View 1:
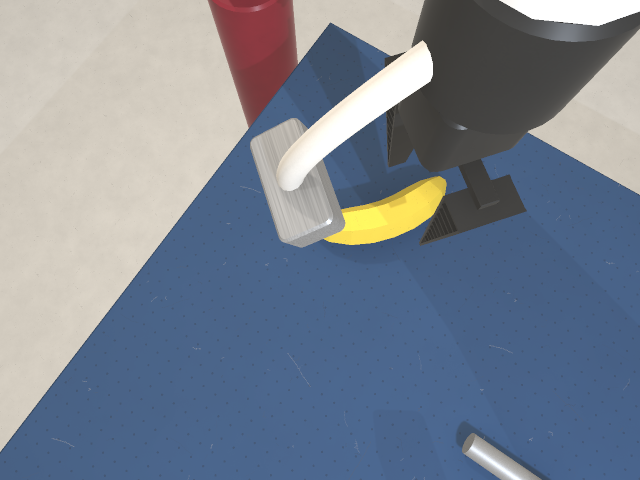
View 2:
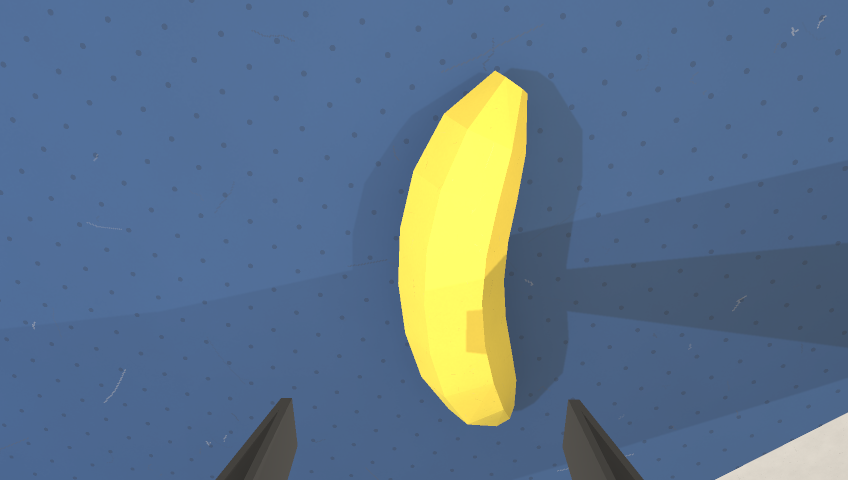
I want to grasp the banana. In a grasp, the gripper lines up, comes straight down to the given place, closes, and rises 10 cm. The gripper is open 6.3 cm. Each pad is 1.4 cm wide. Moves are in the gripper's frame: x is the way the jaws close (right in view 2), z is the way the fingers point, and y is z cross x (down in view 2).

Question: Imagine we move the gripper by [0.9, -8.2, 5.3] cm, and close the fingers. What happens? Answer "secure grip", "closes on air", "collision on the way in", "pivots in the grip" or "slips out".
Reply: closes on air

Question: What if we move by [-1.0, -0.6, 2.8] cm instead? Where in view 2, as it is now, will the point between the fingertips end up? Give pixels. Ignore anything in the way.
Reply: [395, 335]

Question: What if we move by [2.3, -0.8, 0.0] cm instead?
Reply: [533, 394]

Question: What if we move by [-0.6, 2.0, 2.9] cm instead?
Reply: [410, 407]
